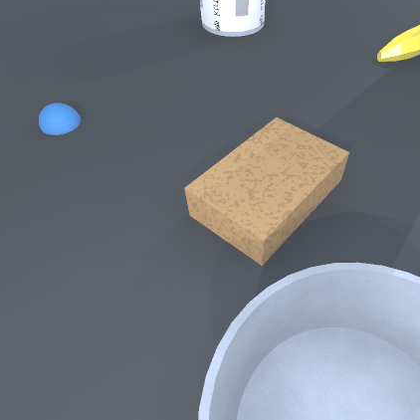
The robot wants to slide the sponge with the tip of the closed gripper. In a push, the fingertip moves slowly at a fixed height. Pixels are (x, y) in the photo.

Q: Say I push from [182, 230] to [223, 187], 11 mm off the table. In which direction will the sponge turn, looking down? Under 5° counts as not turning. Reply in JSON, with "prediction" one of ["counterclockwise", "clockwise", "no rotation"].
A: {"prediction": "clockwise"}
